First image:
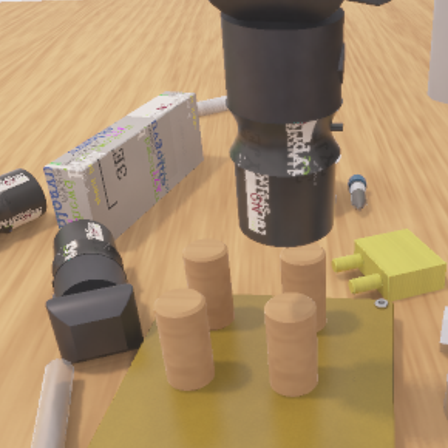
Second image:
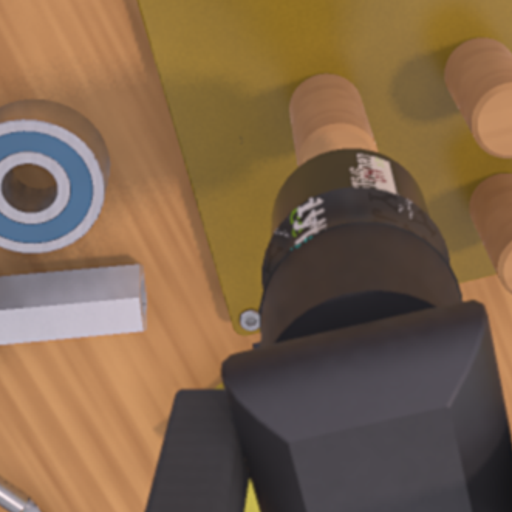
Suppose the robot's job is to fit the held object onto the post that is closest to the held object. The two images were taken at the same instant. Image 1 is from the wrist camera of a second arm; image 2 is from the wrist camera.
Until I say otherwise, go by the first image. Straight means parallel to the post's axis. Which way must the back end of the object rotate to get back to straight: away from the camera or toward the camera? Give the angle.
Away from the camera, 4.9°
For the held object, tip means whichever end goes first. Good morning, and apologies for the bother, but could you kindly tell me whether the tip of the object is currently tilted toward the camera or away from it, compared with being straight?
Away
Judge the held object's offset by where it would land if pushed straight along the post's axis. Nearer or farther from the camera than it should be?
nearer
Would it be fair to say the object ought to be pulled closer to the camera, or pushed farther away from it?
pushed
